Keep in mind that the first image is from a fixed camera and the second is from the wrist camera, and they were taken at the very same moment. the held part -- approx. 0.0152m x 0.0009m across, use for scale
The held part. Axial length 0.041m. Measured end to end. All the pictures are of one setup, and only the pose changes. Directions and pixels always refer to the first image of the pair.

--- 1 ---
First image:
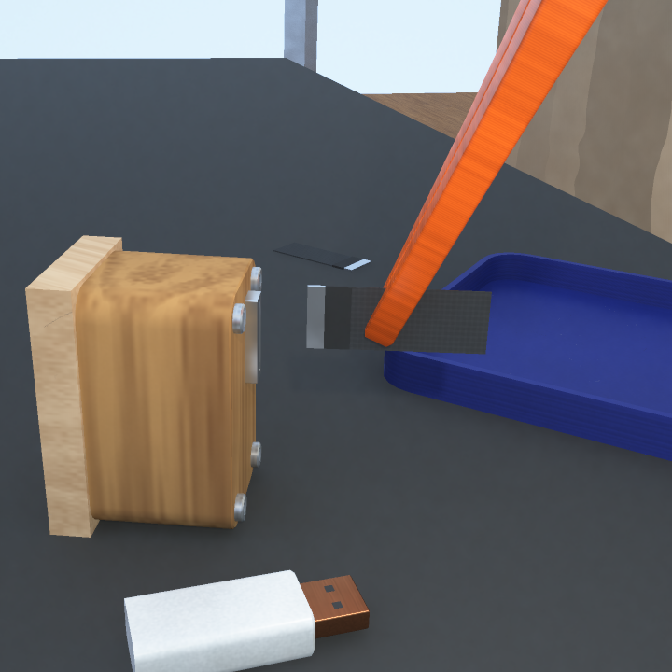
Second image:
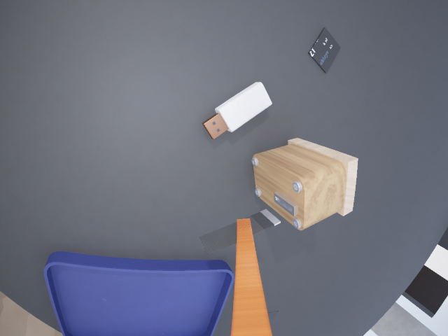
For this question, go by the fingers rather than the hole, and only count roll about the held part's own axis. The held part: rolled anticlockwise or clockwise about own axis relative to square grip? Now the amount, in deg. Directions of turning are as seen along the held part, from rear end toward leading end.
0°
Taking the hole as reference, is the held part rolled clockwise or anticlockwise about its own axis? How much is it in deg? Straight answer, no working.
0°
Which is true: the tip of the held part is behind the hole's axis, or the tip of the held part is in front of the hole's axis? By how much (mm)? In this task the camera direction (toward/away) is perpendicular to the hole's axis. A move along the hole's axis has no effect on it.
1.9 mm in front
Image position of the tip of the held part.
(307, 316)
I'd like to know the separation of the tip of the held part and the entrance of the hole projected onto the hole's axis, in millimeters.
10.9

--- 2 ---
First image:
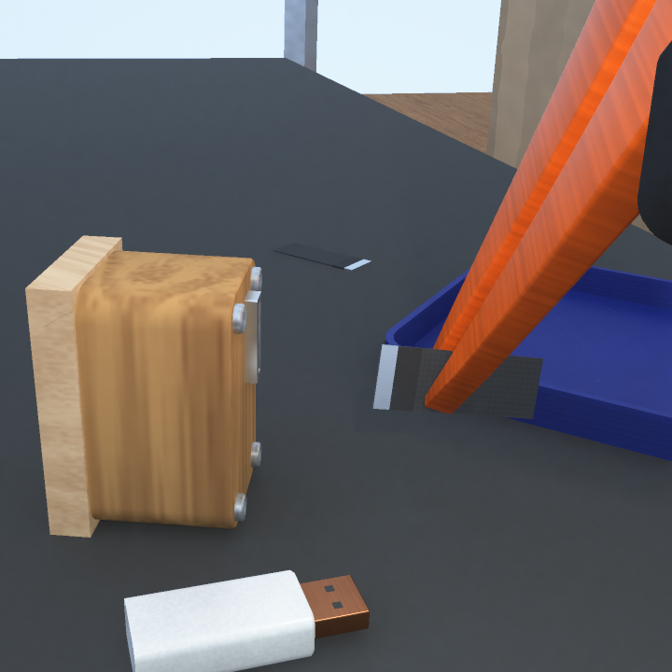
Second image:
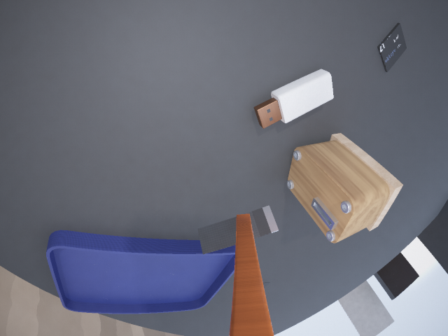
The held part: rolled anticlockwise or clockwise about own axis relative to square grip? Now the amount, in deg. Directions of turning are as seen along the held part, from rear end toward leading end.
32° clockwise
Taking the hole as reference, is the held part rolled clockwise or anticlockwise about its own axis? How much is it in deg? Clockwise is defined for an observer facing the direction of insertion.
13° clockwise
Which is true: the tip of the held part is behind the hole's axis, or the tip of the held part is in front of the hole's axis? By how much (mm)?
3.0 mm behind
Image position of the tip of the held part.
(377, 376)
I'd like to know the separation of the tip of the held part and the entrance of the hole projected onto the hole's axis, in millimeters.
27.7

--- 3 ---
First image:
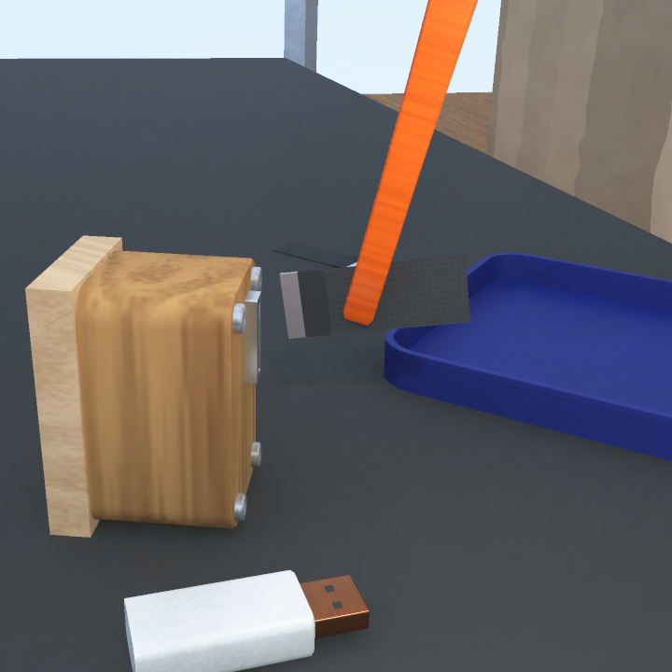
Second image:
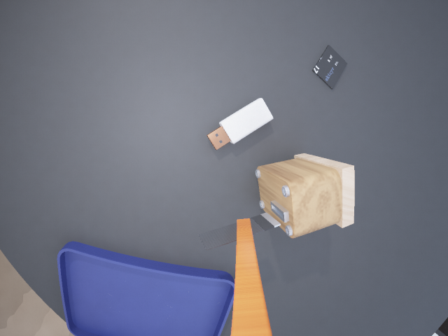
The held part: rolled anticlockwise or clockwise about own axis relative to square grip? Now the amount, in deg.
3° anticlockwise
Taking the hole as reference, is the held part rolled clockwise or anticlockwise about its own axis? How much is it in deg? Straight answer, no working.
6° clockwise
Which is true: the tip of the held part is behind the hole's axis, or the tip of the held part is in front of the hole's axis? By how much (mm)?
3.6 mm in front
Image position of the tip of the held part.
(284, 306)
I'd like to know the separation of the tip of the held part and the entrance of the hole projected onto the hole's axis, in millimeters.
5.8

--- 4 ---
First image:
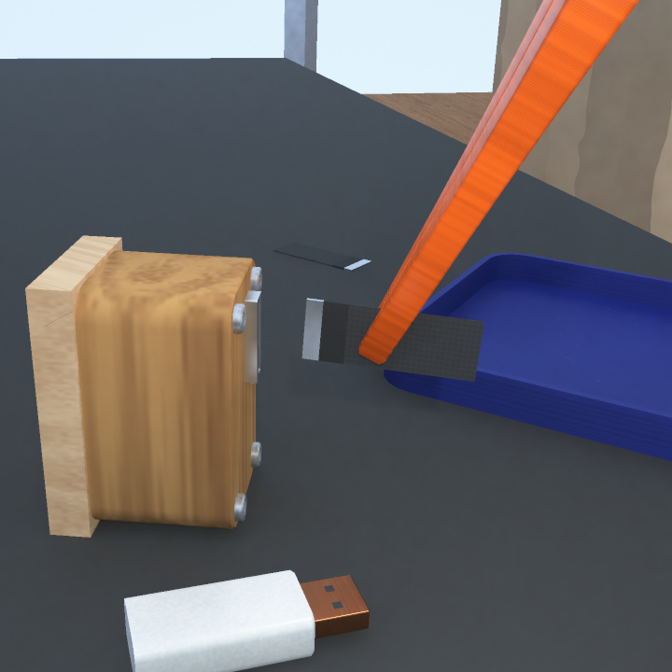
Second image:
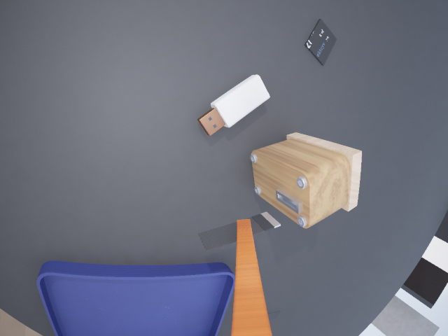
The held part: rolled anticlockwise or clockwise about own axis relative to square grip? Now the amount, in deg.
0°
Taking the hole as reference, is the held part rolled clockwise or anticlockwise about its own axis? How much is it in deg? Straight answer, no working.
0°
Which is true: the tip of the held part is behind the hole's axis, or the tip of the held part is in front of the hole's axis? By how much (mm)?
6.2 mm behind
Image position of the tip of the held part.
(304, 328)
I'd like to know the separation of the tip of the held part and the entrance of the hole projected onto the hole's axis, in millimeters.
9.8
